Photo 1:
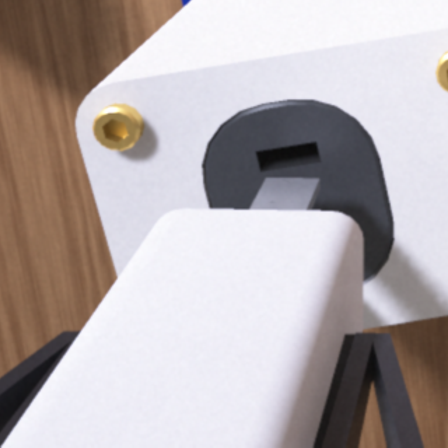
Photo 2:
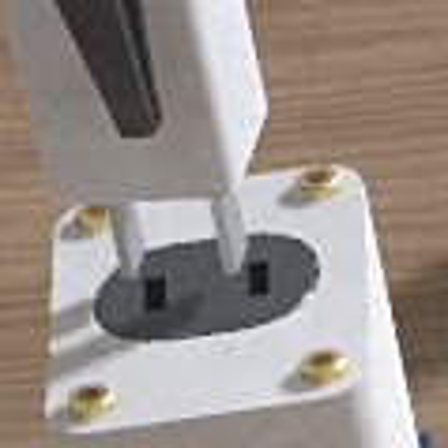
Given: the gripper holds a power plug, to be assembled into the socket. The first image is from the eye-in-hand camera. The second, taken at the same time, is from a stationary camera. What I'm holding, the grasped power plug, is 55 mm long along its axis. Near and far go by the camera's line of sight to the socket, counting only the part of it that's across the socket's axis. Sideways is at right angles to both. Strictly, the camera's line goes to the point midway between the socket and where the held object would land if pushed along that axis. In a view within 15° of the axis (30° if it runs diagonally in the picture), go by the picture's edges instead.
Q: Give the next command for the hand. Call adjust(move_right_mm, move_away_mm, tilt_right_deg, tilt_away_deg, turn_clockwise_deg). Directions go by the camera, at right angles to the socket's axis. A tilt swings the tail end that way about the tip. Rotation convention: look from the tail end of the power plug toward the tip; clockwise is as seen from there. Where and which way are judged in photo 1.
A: adjust(-0.8, -1.6, -1, 1, -12)
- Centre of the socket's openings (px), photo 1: [299, 202]
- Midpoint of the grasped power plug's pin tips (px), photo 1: [294, 230]
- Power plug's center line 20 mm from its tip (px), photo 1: [250, 332]
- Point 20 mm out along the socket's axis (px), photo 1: [255, 298]
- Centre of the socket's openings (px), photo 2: [206, 286]
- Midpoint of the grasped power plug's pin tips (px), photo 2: [186, 263]
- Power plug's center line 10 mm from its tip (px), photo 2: [169, 193]
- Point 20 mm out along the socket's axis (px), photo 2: [172, 144]
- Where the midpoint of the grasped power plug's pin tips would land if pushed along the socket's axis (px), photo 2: [191, 287]
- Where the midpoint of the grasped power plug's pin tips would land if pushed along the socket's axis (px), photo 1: [300, 215]
